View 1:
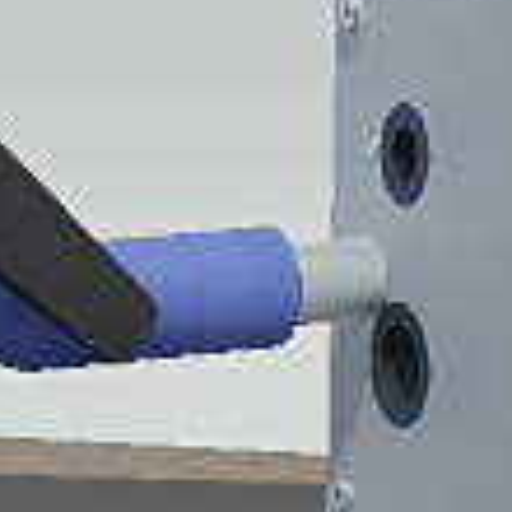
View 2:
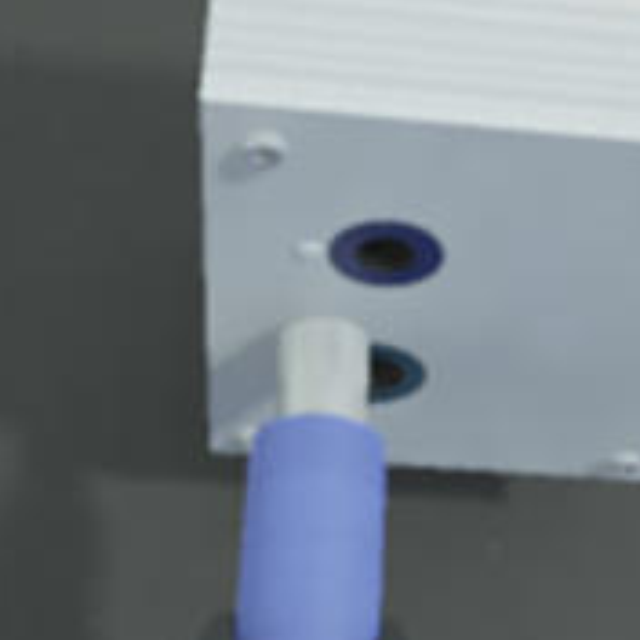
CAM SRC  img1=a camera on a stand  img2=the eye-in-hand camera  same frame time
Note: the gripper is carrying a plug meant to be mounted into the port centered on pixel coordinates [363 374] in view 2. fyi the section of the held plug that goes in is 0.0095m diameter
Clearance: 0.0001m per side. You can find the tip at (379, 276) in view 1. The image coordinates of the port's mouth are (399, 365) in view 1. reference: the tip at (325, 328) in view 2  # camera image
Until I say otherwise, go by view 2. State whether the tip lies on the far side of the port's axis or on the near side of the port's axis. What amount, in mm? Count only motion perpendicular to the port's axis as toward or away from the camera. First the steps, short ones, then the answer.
View 2: tip at (325, 328), port at (363, 374)
View 1: tip at (379, 276), port at (399, 365)
Let g be the gap along the axis, d the offset away from view 2's camera, and s the offset to the right in view 2
s ≈ -4.5 mm
In view 2 it looks -4.8 mm out along the axis: 0.87 g + 0.49 d + 0.01 s = -4.8
In view 1 it looks -10.6 mm across the axis (down is positive): 0.99 d + 0.12 s = -10.6
Solving: g = 0.3 mm, d = -10.2 mm
Answer: 10.2 mm to the near side
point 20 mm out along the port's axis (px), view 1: (249, 377)
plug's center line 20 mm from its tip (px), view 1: (228, 290)
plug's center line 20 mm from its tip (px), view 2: (315, 495)
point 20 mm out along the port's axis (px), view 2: (358, 531)
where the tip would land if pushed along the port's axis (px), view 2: (325, 327)
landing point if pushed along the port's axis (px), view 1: (380, 276)
